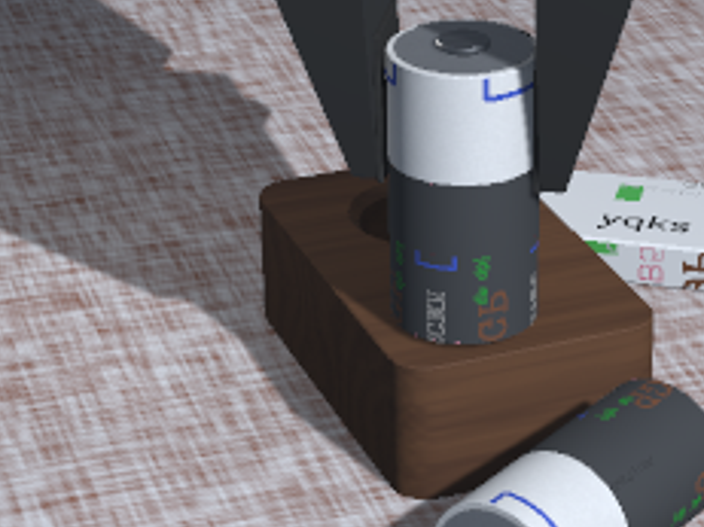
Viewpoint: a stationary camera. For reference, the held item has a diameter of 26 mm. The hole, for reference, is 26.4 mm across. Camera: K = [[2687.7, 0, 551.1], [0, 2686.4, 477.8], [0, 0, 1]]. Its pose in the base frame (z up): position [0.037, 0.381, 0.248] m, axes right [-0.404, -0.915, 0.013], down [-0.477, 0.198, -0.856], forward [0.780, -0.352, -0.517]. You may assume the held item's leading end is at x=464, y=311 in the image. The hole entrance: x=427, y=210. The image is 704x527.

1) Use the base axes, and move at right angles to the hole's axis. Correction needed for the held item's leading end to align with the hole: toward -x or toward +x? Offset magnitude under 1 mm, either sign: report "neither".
+x

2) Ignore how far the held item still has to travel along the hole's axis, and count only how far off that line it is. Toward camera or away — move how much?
43.7 mm away from the camera.

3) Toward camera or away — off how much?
43.7 mm toward the camera.

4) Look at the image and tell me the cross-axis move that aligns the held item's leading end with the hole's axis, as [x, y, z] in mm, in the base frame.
[43.0, -10.0, 0.0]

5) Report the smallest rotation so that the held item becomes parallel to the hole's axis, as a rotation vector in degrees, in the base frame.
[0, 0, 0]

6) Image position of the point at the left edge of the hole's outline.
x=358, y=210

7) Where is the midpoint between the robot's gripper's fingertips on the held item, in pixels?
x=466, y=169

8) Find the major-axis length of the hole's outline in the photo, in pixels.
138 px

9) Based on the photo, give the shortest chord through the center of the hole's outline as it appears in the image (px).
59 px

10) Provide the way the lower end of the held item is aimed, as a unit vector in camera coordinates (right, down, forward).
[-0.01, 0.86, 0.52]

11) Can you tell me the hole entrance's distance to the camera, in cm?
51.6 cm

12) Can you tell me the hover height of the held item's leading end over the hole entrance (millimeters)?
1.1 mm

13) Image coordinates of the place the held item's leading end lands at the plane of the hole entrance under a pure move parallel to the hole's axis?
x=464, y=316

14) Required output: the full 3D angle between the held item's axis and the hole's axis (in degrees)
0°

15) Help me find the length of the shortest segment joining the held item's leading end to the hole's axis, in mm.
44.2 mm
